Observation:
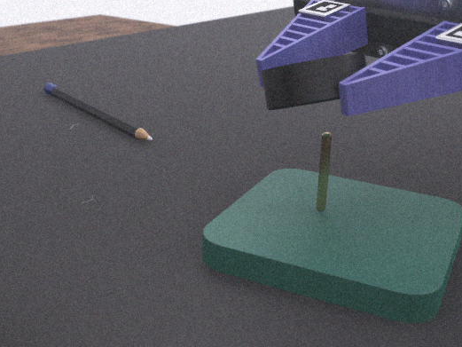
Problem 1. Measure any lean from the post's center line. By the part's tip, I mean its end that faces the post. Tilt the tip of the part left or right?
Left
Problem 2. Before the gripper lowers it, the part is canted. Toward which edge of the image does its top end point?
Left
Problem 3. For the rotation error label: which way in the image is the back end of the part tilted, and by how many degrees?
Left, 14.1°
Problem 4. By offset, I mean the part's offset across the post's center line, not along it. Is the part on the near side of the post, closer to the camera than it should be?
Yes
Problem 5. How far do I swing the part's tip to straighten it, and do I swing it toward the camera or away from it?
13.8°, away from the camera
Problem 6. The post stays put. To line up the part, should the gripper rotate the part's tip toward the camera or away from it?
Rotate the tip 13.8° away from the camera.
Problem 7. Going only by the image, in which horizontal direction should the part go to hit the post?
Rightward
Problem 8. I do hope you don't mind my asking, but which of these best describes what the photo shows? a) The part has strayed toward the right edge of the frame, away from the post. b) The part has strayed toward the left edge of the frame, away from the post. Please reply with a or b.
b
